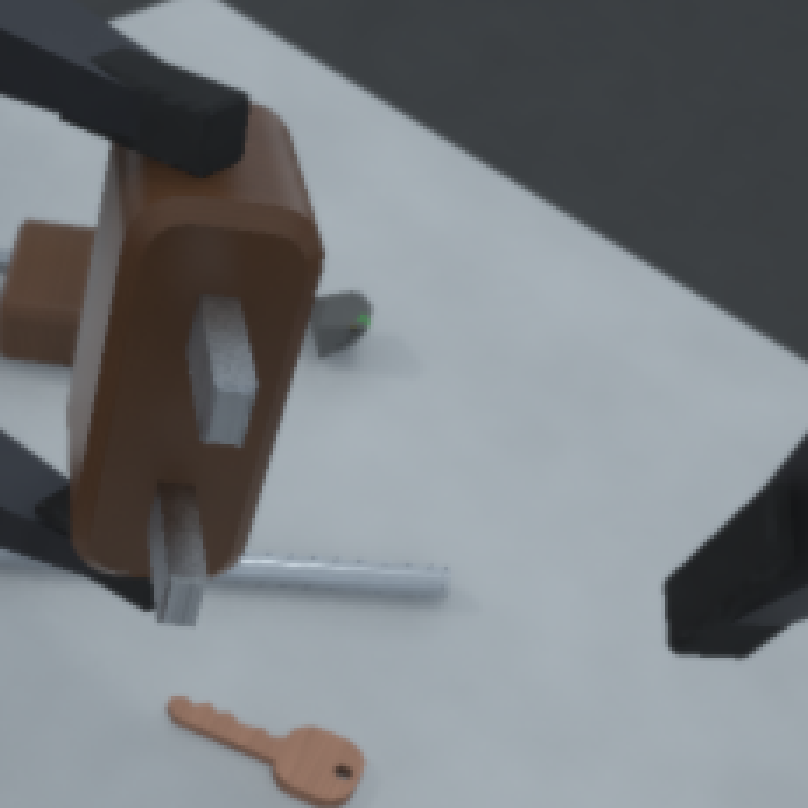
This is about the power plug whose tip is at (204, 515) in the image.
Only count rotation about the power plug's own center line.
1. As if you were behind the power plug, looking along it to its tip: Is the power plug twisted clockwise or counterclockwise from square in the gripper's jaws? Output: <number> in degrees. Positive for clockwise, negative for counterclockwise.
-5

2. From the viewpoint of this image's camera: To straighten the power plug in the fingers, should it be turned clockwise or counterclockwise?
counterclockwise
